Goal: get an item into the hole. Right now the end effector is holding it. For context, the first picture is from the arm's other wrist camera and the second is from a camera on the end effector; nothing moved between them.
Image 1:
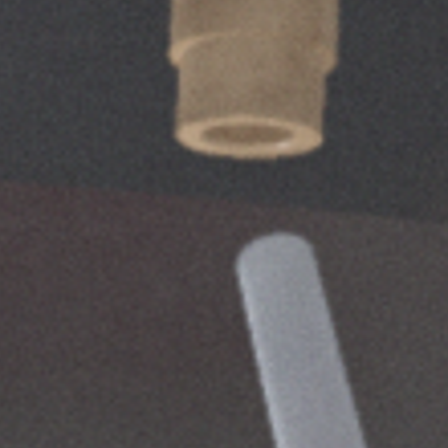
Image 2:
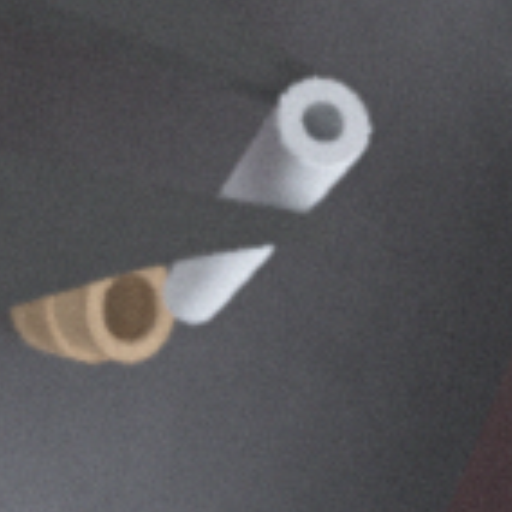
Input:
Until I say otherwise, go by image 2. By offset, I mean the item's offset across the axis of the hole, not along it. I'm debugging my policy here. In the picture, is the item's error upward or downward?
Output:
Upward
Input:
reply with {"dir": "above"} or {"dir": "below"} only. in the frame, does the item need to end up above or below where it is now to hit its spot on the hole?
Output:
{"dir": "below"}
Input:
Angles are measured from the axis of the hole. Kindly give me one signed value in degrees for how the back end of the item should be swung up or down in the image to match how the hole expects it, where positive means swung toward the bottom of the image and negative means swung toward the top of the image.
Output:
+13°
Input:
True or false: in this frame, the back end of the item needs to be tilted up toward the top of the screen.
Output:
False
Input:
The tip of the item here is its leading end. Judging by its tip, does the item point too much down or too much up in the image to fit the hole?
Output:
down
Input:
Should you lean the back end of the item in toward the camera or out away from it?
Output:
away
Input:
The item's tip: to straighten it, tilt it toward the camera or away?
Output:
Toward, by 31°.
